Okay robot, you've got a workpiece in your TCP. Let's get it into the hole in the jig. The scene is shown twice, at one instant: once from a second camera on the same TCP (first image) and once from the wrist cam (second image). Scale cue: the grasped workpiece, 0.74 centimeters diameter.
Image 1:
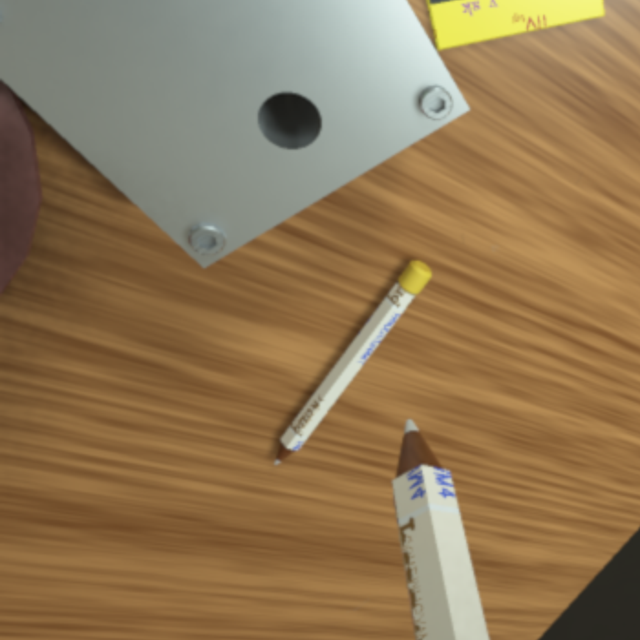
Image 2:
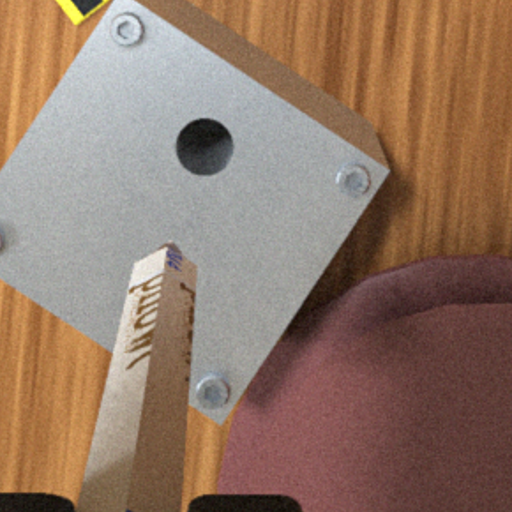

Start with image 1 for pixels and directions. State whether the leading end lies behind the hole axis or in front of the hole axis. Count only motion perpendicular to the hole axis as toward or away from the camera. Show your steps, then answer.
Image 1: leading end at [409, 421], hole at [290, 121]
Image 2: leading end at [170, 243], hole at [204, 147]
Let g be the gap along the axis, d the offset away from image 1's camera, and s the offset to the right in image 1
s ≈ 8.4 mm
In image 1 it looks 36.7 mm out along the axis: 0.36 g + 0.93 d - 0.07 s = 36.7
In image 2 it looks 11.1 mm out along the axis: 0.28 g - 0.72 d - 0.64 s = 11.1
Solving: g = 81.2 mm, d = 8.7 mm
=> behind

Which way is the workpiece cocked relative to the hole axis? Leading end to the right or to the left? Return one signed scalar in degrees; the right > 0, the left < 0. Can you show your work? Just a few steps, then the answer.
Leading end at [409, 421]
20 mm back along its center line: [435, 558]
If it were straight, that would be at [442, 550]
The difference has a component of 7.6 px to the left
At about 9.88 px/mm, that's 7.6 / 9.88 = 0.8 mm
Its back end leans asin(0.8 / 20) = 2° that way, so its leading end points to the right
=> +2

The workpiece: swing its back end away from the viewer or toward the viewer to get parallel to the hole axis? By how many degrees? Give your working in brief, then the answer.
If it were straight, the workpiece would be seen about 44° from end-on
It's seen about 47° from end-on
Its back end leans 47 - 44 = 3° away from the viewer, so its leading end points toward the viewer
=> toward, 3°

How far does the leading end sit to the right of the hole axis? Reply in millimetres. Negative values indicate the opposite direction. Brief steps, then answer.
Leading end at [409, 421], hole at [290, 121]
Gap along the axis ≈ 81.6 mm
Pushed straight in, it lands at [341, 157]
Its miss has a component of 43.3 px to the right
Scale that way ≈ 5.17 px/mm
Offset = 43.3 / 5.17 = 8.4 mm
=> +8.4

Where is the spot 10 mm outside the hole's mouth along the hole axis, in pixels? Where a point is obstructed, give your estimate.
[293, 140]

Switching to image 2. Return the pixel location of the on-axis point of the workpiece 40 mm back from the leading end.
[137, 468]

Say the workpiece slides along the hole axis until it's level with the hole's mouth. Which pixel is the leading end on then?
[220, 89]
